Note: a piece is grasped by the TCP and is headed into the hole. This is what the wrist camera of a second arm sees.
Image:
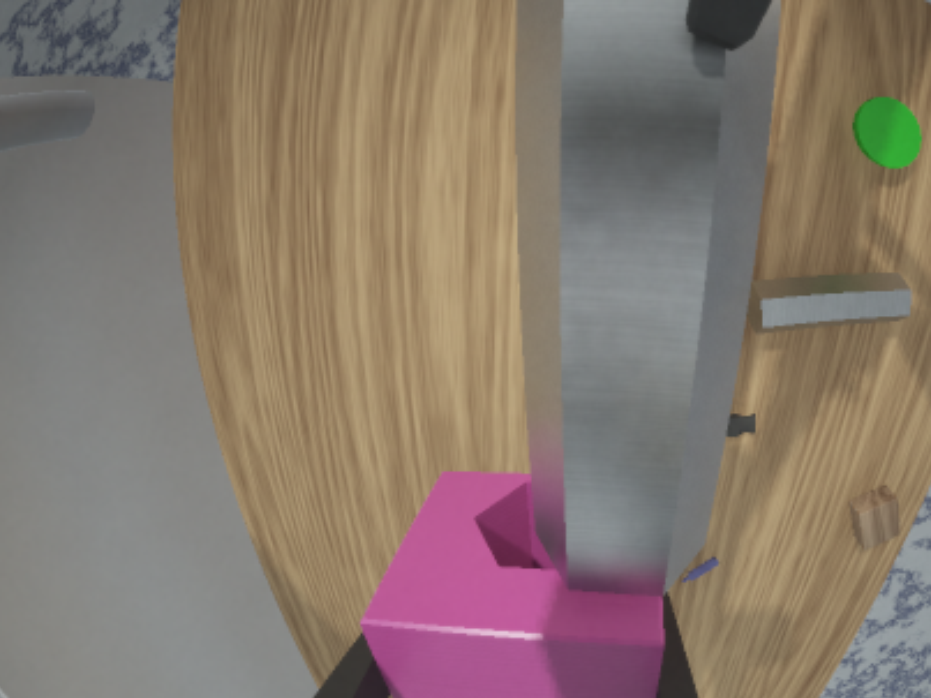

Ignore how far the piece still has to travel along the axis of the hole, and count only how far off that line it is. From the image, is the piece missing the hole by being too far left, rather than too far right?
No
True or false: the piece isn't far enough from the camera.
True
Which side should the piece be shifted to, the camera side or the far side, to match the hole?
The far side, 12.3 mm.
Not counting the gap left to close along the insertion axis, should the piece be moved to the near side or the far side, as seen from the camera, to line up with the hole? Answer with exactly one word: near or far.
far
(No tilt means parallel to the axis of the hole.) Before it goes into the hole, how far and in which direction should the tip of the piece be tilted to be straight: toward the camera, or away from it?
5° toward the camera
